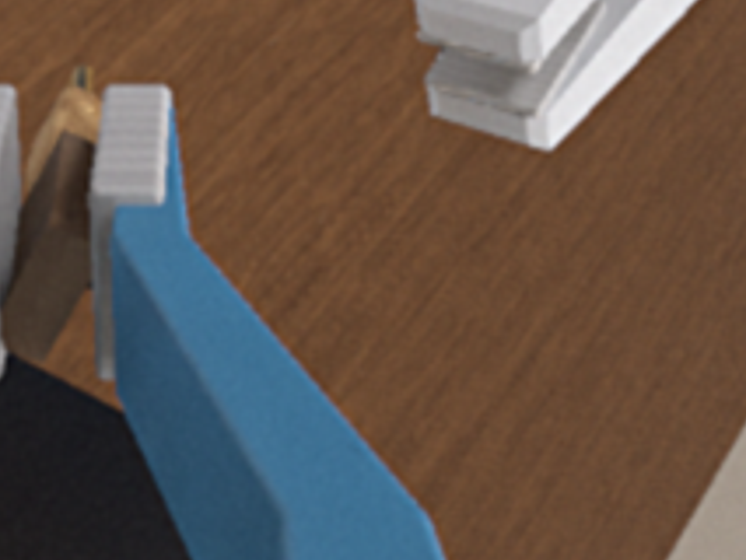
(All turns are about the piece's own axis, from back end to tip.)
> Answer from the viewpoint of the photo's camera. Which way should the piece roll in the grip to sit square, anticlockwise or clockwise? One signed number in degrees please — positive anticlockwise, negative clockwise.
27
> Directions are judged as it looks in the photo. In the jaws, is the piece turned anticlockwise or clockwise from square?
Clockwise
